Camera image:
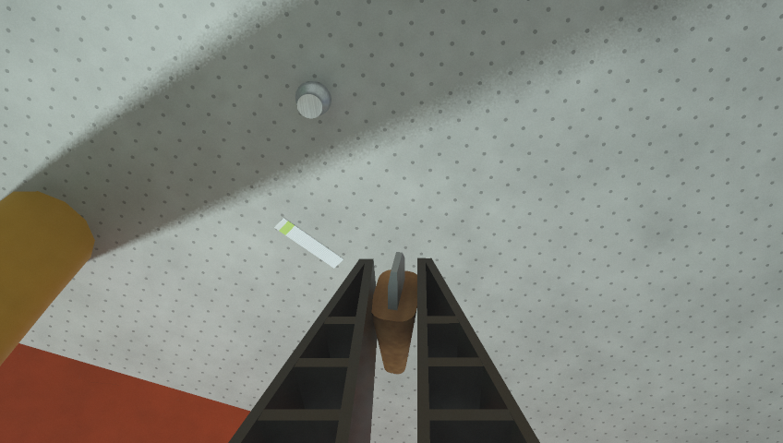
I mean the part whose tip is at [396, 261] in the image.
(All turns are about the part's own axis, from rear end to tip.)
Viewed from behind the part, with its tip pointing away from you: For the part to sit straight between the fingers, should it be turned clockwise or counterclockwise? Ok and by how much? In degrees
9° clockwise
